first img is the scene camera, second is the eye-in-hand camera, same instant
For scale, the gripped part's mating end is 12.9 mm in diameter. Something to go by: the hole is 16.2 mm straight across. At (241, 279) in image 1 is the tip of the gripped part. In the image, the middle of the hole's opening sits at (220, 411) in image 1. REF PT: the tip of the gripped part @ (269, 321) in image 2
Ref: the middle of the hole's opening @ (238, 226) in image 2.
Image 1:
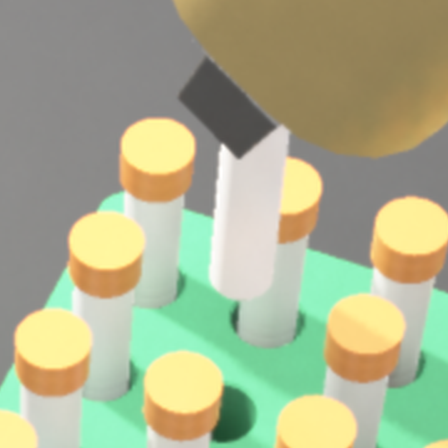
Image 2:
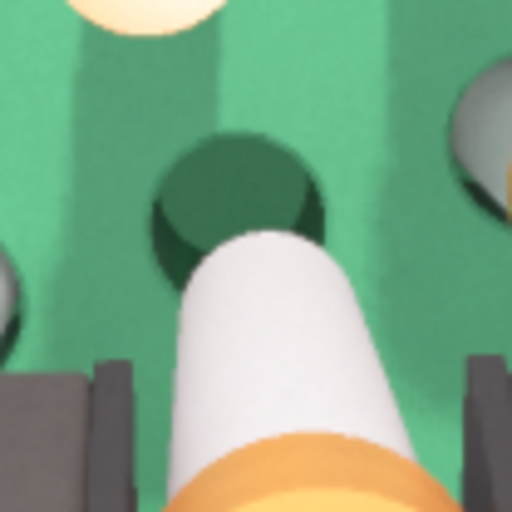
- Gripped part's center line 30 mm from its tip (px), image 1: (251, 177)
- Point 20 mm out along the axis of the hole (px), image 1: (227, 352)
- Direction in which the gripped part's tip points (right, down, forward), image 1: [0.03, 0.48, 0.87]
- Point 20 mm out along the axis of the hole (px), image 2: (242, 263)
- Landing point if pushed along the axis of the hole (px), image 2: (253, 232)
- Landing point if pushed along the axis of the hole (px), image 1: (226, 408)
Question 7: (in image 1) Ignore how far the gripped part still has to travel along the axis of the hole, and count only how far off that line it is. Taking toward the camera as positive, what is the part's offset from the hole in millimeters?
-1.0 mm
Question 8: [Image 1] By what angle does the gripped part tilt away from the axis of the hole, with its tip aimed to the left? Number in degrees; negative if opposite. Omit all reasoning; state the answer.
0
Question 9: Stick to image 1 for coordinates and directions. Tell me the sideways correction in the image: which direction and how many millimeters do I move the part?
Left, 1.1 mm
